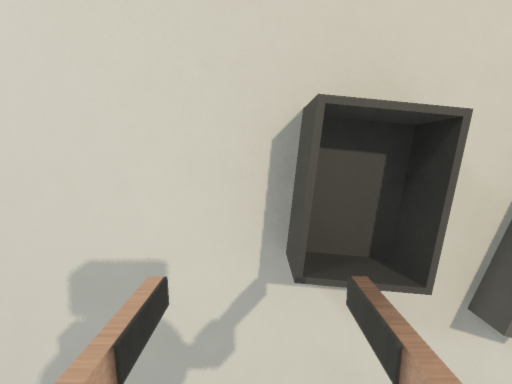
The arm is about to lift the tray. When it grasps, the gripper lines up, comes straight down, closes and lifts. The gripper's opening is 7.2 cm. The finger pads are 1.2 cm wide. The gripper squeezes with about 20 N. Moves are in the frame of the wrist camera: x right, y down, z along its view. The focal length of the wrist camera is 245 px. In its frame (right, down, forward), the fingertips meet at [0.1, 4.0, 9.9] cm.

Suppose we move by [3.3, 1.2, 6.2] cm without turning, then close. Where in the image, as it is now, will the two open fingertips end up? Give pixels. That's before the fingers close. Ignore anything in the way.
[252, 271] and [362, 270]

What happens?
A finger hits the tray on the way in.

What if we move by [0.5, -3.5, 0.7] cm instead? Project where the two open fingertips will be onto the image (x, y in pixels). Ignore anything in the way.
[186, 202] and [353, 202]

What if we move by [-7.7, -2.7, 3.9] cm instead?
[58, 214] and [185, 213]

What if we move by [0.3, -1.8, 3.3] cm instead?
[195, 233] and [328, 233]

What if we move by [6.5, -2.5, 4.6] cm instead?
[306, 216] and [427, 216]
